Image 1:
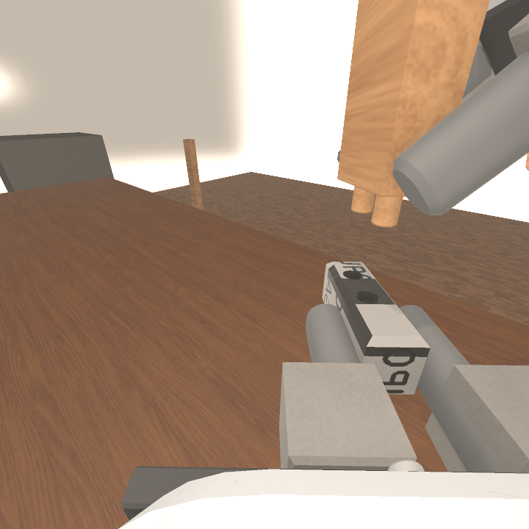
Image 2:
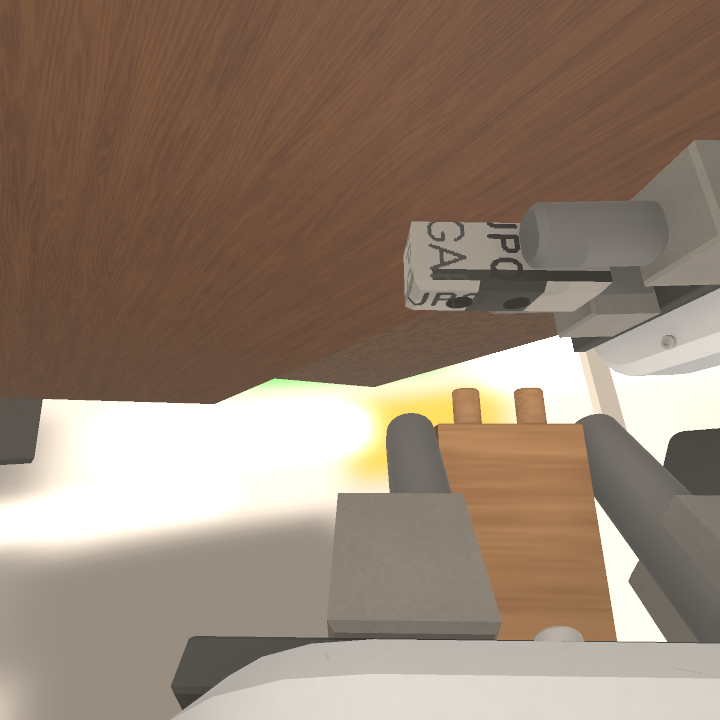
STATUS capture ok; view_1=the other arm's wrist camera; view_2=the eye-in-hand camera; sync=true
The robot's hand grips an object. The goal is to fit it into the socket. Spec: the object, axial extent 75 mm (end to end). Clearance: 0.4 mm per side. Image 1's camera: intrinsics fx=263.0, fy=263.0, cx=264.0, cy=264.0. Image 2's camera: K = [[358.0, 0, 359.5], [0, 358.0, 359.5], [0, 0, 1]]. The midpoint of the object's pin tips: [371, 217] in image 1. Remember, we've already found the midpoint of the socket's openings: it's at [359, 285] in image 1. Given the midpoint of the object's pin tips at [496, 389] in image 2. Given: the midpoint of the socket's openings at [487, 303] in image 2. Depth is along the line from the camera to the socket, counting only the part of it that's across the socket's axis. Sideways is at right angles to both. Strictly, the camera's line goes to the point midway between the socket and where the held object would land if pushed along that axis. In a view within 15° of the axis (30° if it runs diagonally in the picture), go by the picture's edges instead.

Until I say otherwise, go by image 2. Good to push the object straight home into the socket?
Not yet. Roll the object 4° clockwise, as seen from its tail end. Then guide it straight in.
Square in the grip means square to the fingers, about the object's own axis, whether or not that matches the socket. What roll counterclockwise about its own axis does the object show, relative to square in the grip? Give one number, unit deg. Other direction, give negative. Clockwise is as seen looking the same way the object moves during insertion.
3
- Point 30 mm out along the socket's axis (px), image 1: [373, 208]
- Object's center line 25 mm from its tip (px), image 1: [386, 137]
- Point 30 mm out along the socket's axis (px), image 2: [497, 400]
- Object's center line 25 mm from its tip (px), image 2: [505, 481]
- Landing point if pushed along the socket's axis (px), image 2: [487, 303]
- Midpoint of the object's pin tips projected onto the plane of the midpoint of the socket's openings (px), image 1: [359, 285]
